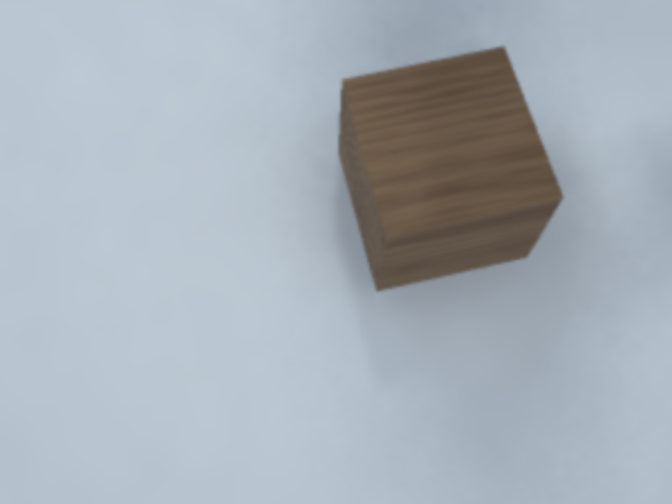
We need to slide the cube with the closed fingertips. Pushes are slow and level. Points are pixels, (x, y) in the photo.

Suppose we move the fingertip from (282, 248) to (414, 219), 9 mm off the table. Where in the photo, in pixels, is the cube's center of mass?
(438, 172)

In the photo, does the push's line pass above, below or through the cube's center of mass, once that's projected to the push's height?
Below it

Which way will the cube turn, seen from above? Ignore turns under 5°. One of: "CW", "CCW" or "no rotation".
CCW
